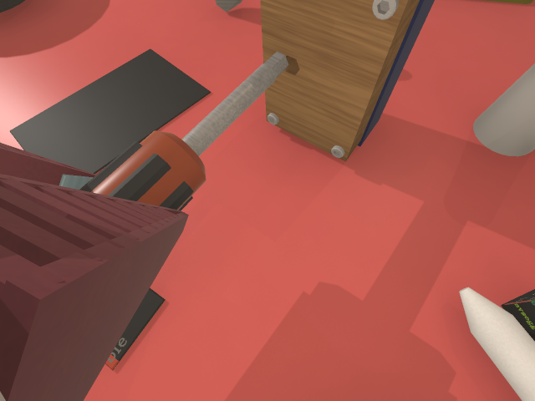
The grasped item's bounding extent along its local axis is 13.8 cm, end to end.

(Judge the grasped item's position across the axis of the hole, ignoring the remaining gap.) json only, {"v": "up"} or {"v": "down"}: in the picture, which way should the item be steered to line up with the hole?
{"v": "down"}
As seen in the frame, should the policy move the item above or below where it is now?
Below
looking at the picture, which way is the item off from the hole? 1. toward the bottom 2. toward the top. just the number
2
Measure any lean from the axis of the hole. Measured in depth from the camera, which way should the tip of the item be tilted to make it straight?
Away from the camera
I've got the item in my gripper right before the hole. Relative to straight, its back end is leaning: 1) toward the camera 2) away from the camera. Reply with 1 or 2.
2
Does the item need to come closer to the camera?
Yes.
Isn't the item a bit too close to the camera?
No
